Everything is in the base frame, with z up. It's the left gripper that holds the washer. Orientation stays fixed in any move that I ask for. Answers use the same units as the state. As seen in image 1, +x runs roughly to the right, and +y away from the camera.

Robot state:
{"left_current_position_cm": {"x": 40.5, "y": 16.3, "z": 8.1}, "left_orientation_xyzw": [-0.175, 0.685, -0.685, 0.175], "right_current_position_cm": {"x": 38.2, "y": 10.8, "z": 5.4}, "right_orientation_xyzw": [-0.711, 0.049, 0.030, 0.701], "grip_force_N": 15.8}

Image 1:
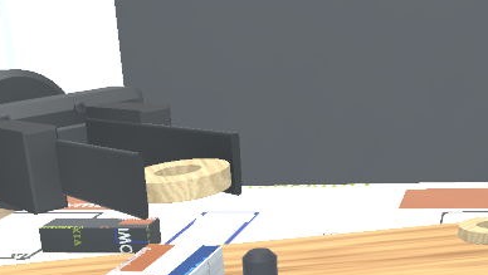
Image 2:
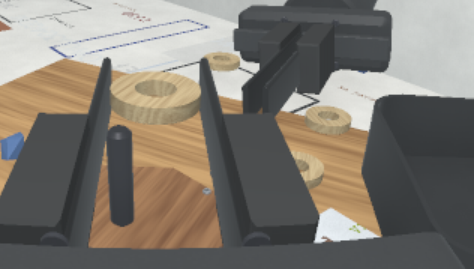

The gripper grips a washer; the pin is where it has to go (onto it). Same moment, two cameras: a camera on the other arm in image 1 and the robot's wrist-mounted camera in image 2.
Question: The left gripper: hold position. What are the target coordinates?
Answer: {"x": 40.5, "y": 16.3, "z": 8.1}
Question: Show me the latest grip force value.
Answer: 15.8 N
